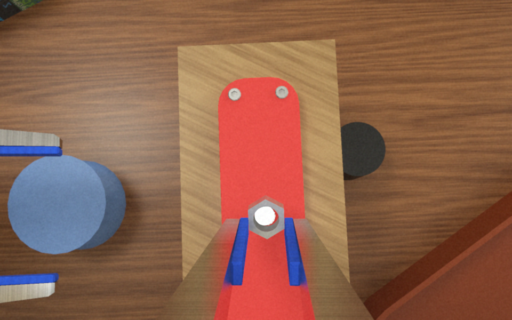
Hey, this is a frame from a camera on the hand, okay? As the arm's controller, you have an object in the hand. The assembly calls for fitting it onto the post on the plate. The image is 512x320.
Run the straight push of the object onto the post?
No. Tilt the object's back end 16° toward the top of the picture, pivoting on its leading end. Move the object 1 mm left. Then push it straight on.
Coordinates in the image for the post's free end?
[264, 215]
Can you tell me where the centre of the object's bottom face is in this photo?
[266, 214]
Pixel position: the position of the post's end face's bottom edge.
[264, 225]
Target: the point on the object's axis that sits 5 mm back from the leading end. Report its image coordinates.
[266, 219]
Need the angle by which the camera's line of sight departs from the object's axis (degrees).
16°
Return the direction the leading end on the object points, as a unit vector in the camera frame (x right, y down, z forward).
[0.03, -0.17, 0.99]
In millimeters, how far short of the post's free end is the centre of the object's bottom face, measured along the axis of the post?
Unclear when looking along the axis: roughly 0 to 4 mm. A side view would help.
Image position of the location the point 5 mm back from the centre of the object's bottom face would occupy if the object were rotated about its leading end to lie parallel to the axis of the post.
[266, 214]
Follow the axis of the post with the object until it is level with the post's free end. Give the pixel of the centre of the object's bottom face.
[266, 214]
